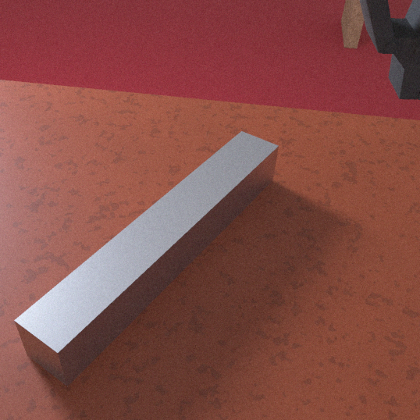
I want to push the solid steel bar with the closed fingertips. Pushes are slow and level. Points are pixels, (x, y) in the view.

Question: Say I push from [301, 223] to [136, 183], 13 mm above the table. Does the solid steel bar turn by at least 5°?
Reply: Yes
